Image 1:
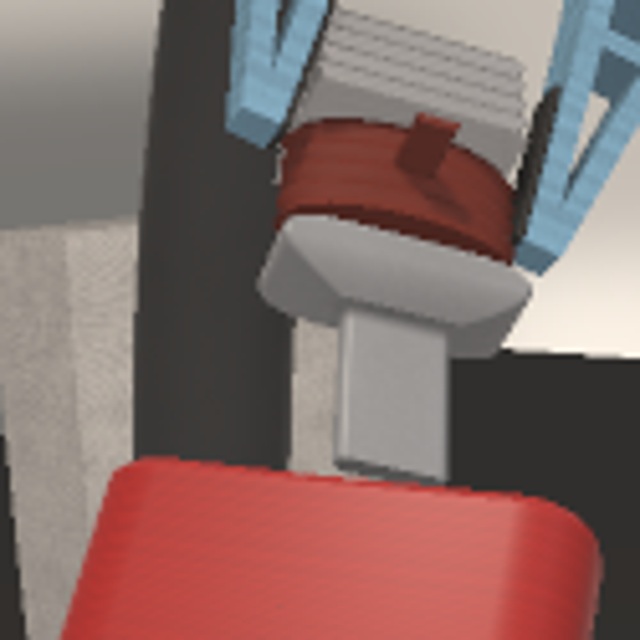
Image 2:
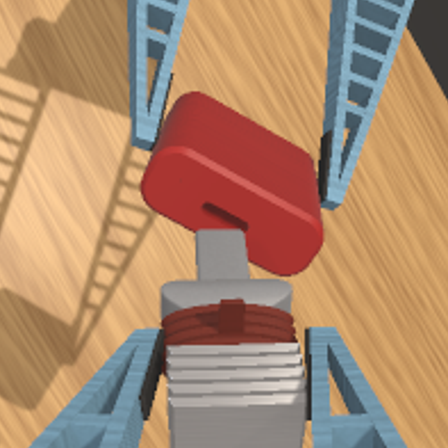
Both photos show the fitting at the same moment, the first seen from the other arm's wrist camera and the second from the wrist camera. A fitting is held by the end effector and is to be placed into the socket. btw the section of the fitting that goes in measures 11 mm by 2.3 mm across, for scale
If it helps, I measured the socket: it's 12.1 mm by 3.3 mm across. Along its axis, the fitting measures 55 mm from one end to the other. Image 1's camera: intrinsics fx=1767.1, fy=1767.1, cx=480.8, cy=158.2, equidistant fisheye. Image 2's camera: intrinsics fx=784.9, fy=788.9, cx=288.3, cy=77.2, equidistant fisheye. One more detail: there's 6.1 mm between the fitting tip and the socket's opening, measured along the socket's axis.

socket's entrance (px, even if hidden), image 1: (370, 526)
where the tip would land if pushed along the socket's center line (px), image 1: (375, 533)
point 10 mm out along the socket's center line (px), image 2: (222, 238)

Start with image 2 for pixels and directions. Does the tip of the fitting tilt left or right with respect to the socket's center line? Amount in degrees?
8° left
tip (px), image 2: (219, 233)
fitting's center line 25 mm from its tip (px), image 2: (226, 312)
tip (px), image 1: (389, 474)
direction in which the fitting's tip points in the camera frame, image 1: [0.01, 0.69, -0.72]

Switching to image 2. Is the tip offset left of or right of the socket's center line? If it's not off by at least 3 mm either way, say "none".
none

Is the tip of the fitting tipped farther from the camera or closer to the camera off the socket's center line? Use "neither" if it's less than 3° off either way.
closer
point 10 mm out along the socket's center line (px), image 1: (392, 431)

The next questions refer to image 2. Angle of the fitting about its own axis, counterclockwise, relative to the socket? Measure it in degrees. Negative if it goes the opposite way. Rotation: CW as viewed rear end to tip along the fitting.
28

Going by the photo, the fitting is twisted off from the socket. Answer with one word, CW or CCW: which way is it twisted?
CCW
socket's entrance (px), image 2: (224, 217)
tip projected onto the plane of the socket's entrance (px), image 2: (221, 221)

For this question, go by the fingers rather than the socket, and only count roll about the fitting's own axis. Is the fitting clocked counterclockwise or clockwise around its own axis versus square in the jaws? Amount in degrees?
7° clockwise
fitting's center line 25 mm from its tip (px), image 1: (395, 274)
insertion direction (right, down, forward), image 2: [-0.02, -0.27, 0.96]

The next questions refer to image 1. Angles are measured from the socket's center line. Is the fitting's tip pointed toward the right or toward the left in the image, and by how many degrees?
Toward the right, 9°
